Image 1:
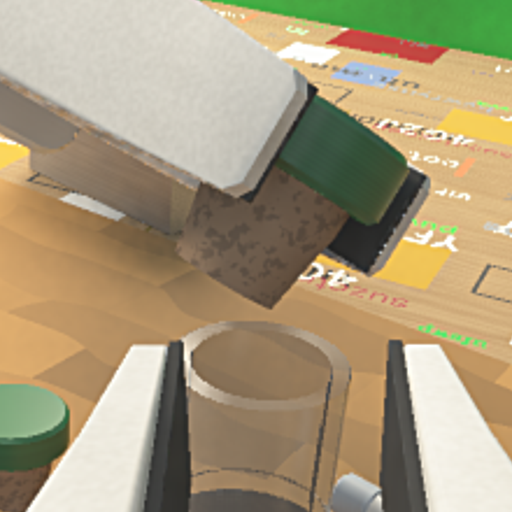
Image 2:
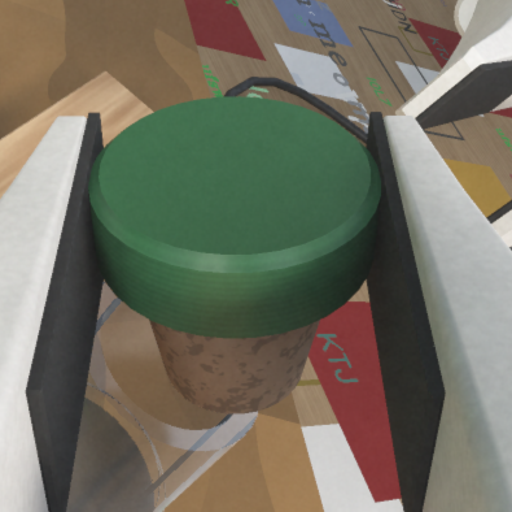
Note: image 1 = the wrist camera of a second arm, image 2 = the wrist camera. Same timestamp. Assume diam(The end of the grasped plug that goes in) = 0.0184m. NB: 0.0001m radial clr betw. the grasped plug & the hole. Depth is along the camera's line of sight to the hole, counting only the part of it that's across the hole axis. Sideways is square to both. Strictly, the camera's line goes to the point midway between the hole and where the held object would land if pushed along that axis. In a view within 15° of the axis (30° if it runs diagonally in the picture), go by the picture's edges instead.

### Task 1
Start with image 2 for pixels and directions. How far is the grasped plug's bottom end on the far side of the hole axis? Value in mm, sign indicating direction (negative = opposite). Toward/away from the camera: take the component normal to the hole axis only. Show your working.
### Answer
Image 2: lower end at [234, 359], hole at [174, 355]
Image 1: lower end at [223, 279], hole at [261, 363]
Let g be the gap along the axis, d the offset away from image 2's camera, and s the offset to the right in image 2
s ≈ 5.0 mm
In image 2 it looks 3.9 mm out along the axis: 0.72 g + 0.69 d - 0.02 s = 3.9
In image 1 it looks 9.9 mm out along the axis: 0.87 g - 0.47 d - 0.13 s = 9.9
Solving: g = 9.8 mm, d = -4.4 mm
=> -4.4

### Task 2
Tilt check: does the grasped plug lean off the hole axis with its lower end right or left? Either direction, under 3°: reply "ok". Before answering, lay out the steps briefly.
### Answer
Lower end at [234, 359]
20 mm back along its center line: [234, 205]
If it were straight, that would be at [351, 241]
The difference has a component of 109.2 px left
At about 11.06 px/mm, that's 109.2 / 11.06 = 9.9 mm
Its back end leans asin(9.9 / 20) = 30° that way, so its lower end points right
=> right
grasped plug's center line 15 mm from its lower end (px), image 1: [285, 175]
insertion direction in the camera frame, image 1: [-0.10, 0.83, 0.55]
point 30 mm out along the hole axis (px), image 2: [330, 185]
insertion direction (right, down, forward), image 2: [-0.52, 0.63, 0.57]
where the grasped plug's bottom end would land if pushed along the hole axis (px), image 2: [186, 408]
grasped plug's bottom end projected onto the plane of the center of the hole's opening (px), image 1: [217, 347]

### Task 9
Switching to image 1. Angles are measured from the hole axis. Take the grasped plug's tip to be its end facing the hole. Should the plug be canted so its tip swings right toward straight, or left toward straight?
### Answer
Right

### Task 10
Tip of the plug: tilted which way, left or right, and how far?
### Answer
25° to the left

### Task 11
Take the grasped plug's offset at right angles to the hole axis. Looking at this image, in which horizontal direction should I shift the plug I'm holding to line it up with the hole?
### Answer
To the right.
